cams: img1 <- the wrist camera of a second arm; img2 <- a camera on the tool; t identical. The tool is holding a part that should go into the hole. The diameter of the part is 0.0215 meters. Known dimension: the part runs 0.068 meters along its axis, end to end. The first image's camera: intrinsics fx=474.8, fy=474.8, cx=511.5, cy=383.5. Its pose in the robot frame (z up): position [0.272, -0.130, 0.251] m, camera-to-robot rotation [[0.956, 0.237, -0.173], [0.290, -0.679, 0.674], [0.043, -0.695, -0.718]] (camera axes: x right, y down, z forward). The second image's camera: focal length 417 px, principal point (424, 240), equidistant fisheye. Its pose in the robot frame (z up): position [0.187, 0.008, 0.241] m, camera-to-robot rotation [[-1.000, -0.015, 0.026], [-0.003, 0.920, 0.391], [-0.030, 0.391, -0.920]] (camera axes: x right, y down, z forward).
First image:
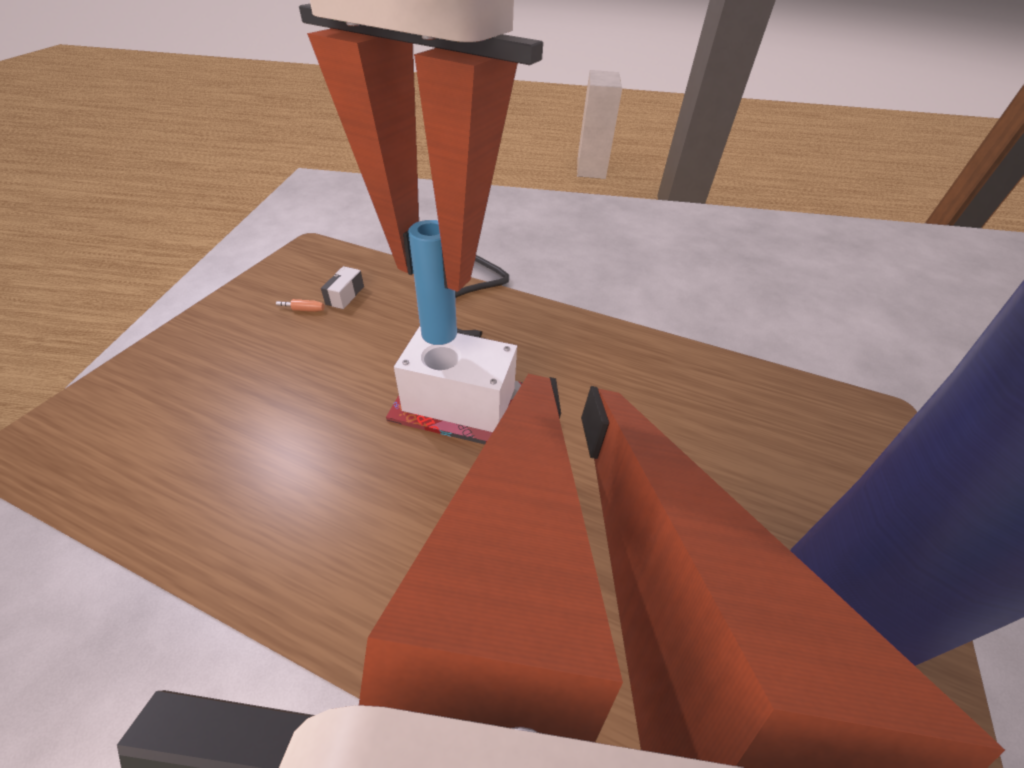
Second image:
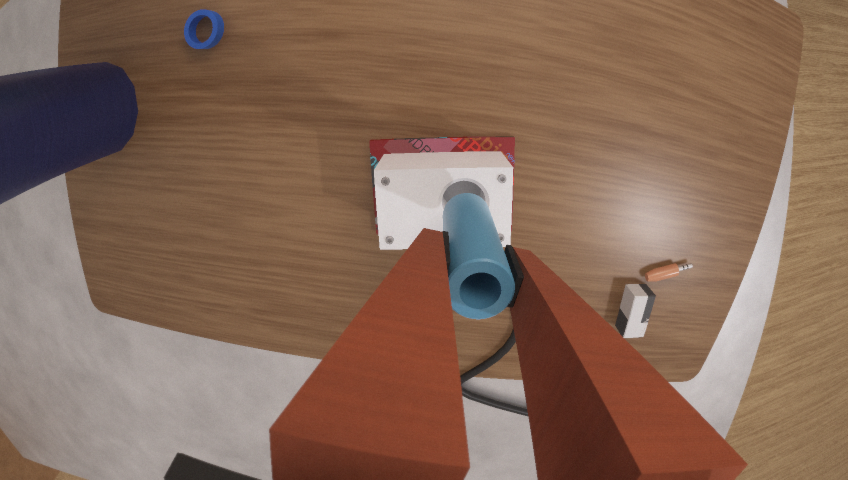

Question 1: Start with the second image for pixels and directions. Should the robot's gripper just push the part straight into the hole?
Yes. It's lined up and straight, so push it straight in.
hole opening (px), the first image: (441, 356)
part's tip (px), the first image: (439, 333)
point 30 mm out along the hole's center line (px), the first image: (437, 318)
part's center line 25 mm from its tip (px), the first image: (436, 299)
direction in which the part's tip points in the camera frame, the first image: [-0.04, 0.69, 0.72]
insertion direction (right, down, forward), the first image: [-0.04, 0.69, 0.72]
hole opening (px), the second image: (463, 202)
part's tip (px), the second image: (466, 215)
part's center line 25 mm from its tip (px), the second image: (470, 237)
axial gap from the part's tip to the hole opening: 19 mm
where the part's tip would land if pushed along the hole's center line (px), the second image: (463, 203)
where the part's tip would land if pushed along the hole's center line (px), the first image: (441, 356)
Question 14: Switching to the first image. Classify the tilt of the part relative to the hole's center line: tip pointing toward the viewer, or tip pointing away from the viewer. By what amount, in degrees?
0 deg
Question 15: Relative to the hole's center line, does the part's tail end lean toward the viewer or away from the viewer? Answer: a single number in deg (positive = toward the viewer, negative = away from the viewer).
0
